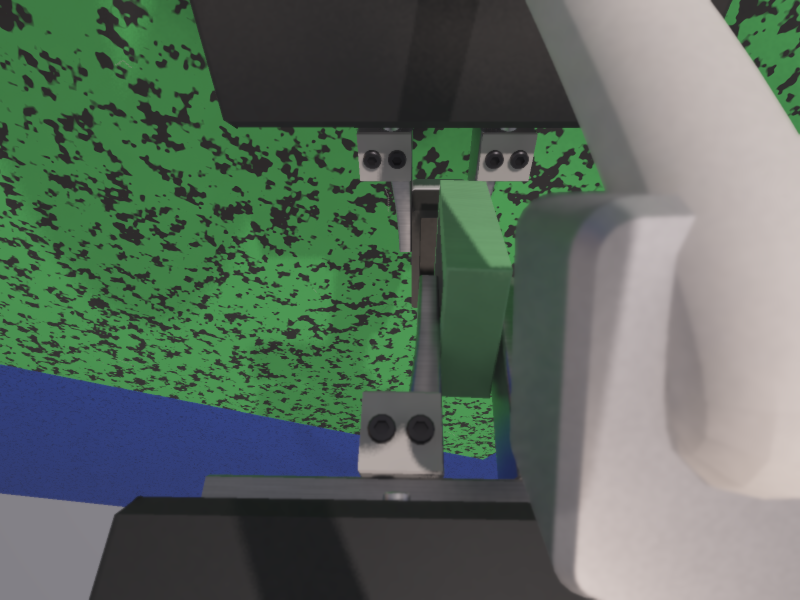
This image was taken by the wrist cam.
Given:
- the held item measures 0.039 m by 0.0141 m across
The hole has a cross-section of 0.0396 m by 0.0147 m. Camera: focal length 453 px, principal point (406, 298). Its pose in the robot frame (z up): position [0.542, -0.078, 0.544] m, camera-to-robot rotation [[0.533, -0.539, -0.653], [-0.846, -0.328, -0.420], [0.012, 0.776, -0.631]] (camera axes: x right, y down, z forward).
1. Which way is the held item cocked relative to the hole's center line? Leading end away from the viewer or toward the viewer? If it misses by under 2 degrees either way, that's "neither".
Away
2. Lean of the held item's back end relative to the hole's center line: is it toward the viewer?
Yes
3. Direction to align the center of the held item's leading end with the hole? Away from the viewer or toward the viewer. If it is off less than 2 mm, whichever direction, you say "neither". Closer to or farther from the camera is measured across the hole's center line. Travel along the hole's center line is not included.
Away
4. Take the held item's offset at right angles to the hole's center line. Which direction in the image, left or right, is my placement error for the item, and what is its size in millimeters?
Right, 7.5 mm
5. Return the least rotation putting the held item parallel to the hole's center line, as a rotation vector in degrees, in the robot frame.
[5, -4, 0]
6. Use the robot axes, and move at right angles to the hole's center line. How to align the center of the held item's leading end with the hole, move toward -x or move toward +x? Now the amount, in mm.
-x, 19.2 mm
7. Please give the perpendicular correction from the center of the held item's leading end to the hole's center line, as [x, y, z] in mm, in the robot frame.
[-19.2, -6.7, 3.5]
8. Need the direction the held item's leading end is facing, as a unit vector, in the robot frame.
[-0.21, -0.19, -0.96]
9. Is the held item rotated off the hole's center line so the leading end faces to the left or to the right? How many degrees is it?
Right, 1 degree
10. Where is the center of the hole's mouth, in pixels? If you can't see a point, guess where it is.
(439, 263)
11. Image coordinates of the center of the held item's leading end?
(457, 236)
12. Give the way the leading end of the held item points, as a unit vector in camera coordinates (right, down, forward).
[0.04, -0.56, 0.82]
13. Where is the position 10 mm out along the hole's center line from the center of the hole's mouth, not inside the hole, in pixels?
(440, 279)
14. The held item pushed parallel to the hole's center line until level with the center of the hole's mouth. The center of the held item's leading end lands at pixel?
(454, 217)
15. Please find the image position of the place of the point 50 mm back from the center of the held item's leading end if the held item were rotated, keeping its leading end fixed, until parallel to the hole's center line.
(473, 345)
